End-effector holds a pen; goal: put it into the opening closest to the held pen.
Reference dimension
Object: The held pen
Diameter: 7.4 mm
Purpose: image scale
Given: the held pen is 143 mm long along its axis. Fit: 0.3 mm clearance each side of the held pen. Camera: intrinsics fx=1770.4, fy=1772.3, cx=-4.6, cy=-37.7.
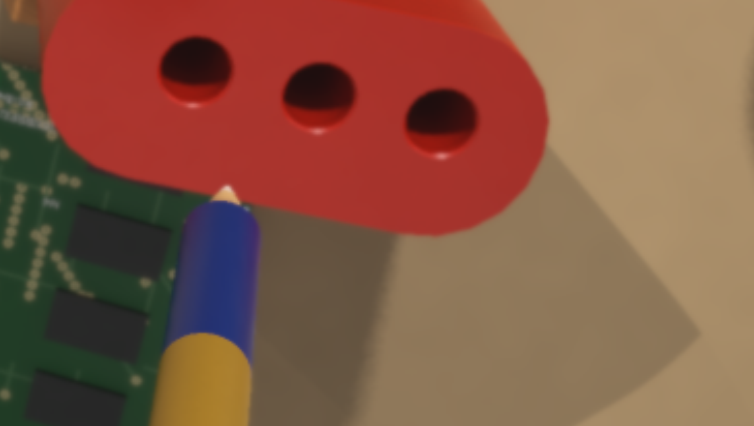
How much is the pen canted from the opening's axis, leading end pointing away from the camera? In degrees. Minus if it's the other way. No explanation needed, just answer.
4

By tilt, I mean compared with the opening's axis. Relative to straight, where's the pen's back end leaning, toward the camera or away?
It's leaning toward the camera.

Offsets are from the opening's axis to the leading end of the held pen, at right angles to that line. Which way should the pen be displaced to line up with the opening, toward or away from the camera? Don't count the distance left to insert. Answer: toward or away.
toward

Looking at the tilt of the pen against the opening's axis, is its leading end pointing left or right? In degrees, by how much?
Right, 9°

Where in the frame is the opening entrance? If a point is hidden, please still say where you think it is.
[195, 71]

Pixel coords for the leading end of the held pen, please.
[226, 189]

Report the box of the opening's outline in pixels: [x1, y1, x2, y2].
[160, 38, 231, 104]

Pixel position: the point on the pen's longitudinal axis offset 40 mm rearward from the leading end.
[201, 404]

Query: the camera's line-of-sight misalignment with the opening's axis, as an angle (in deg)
23°

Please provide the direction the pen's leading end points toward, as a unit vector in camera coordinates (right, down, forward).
[0.17, -0.29, 0.94]

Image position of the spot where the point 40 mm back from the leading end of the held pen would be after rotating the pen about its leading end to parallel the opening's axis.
[288, 418]

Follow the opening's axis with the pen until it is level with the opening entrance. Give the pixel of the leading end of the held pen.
[201, 92]

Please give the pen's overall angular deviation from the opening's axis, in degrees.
10°
